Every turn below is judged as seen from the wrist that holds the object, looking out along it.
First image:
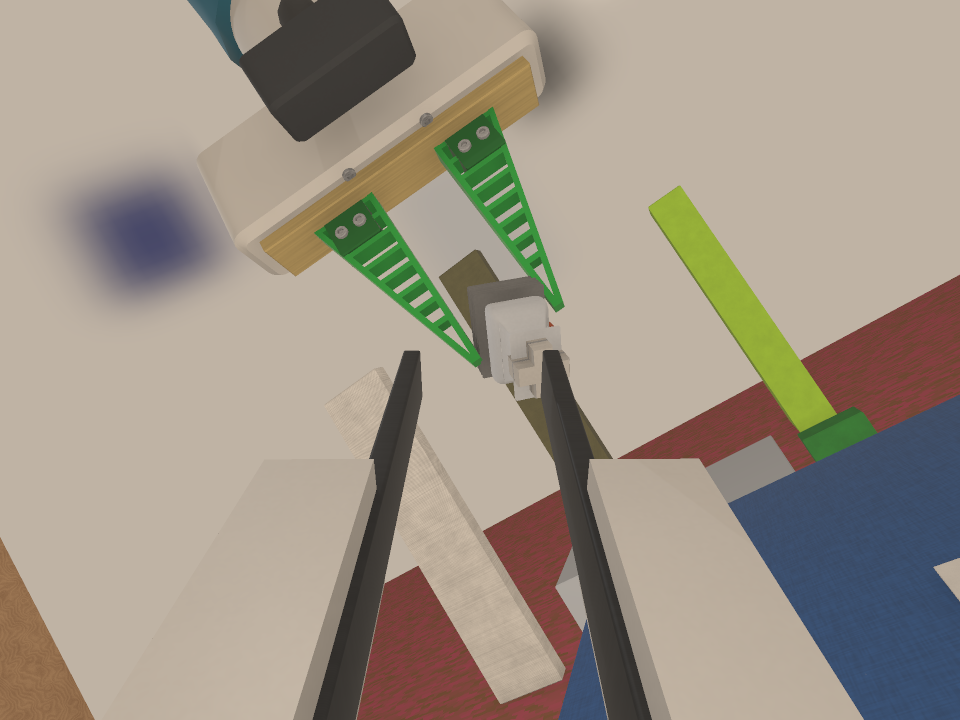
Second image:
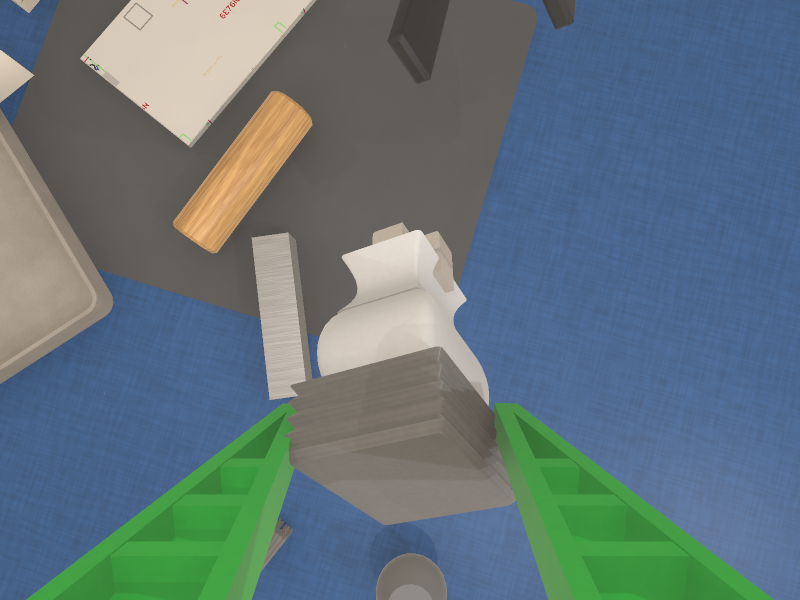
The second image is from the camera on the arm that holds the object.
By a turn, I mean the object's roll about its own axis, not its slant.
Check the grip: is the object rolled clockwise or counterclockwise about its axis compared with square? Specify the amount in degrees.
counterclockwise, 26 degrees
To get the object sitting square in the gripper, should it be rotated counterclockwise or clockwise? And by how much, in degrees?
clockwise, 26 degrees
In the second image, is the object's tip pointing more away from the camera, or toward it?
away
